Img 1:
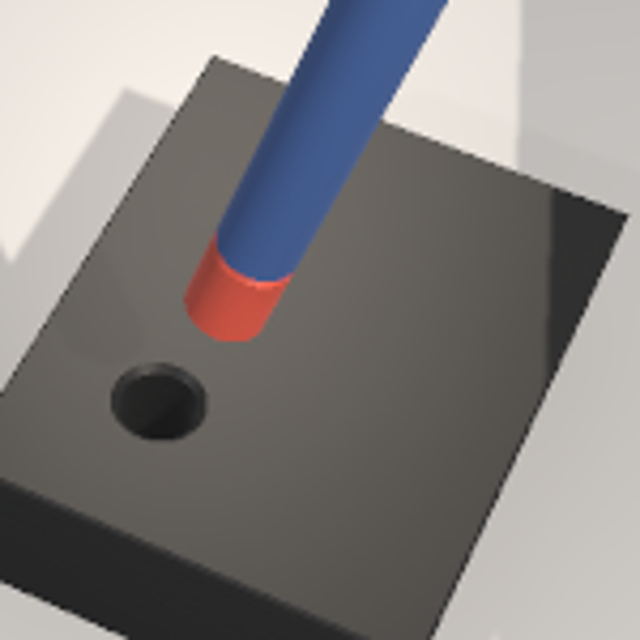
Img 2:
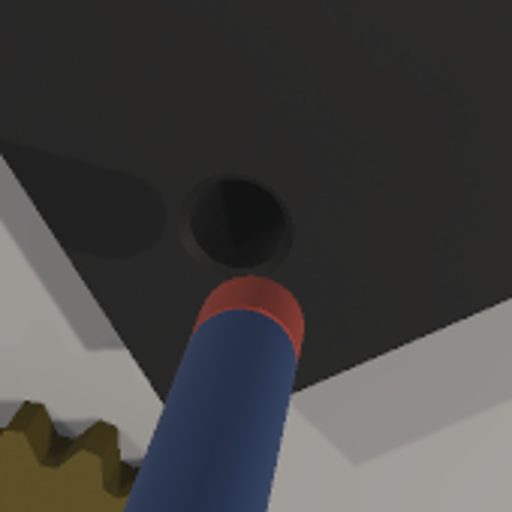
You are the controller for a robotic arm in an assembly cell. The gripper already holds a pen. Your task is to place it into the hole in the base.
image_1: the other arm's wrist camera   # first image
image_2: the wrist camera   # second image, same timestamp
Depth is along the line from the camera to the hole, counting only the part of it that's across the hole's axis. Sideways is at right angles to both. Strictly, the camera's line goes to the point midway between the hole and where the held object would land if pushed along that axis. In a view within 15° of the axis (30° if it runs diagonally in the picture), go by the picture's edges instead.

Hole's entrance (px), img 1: [159, 402]
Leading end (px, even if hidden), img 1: [222, 312]
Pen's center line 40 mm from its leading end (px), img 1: [358, 55]
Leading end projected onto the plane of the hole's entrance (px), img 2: [301, 223]
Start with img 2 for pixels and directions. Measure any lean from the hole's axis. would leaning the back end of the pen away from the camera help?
yes
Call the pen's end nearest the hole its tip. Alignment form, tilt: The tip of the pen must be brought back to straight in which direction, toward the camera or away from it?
The tip must be brought back 11° toward the camera.
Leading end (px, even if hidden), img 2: [252, 322]
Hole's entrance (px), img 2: [235, 227]
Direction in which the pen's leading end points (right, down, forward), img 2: [-0.10, -0.26, 0.96]
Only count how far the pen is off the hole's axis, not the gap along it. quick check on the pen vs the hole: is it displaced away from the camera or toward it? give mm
toward the camera, 3.9 mm
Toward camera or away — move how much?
3.9 mm away from the camera.
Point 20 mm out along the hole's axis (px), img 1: [175, 299]
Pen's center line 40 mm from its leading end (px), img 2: [207, 476]
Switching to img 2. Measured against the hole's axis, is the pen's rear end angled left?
No
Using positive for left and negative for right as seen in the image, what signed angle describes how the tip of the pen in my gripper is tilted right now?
3°
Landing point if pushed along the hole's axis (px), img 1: [197, 437]
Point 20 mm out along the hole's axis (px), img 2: [190, 307]
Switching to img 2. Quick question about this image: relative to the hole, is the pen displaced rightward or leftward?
It's displaced rightward.
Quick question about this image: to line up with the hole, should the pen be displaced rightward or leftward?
It should be displaced leftward.
